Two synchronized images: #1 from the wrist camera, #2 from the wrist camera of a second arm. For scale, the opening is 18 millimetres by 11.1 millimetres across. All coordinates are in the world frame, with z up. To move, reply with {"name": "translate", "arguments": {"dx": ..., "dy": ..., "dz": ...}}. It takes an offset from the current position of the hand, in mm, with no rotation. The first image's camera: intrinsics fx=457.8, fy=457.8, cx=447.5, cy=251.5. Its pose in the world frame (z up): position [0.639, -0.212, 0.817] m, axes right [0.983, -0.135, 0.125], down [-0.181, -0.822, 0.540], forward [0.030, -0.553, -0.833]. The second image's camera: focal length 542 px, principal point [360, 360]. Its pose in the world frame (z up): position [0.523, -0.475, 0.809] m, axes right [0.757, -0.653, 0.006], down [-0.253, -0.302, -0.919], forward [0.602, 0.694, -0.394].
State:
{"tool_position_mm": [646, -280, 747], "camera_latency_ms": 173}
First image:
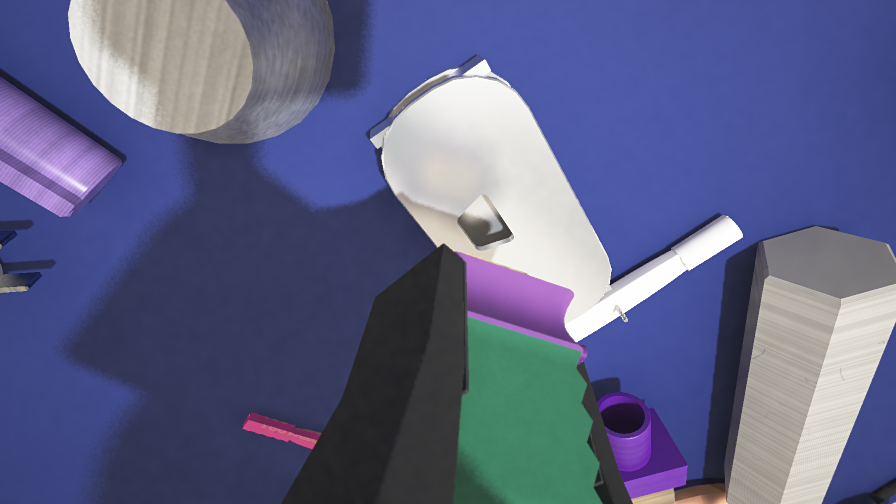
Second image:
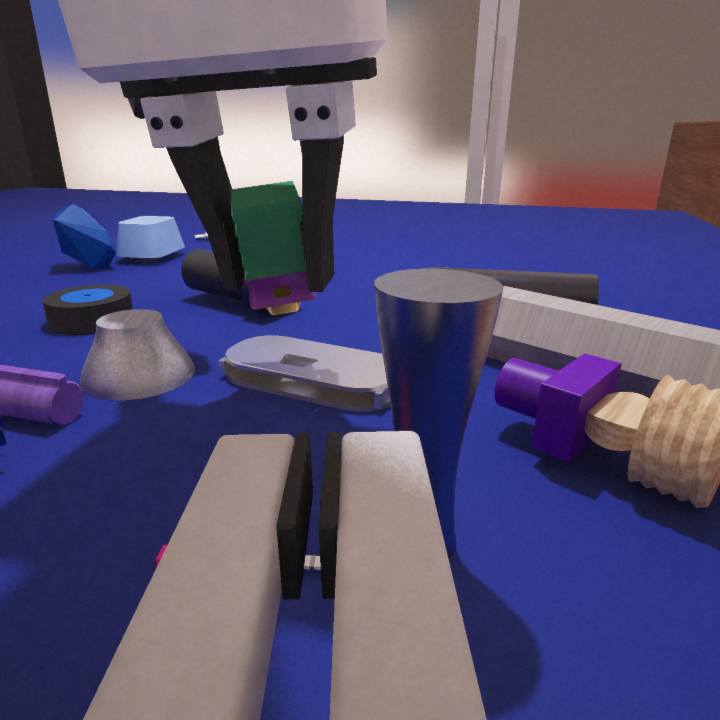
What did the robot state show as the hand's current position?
[646, -280, 747]
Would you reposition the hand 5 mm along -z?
{"name": "translate", "arguments": {"dx": 0, "dy": 0, "dz": -5}}
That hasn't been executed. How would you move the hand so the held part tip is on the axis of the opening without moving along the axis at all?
{"name": "translate", "arguments": {"dx": 4, "dy": -3, "dz": 0}}
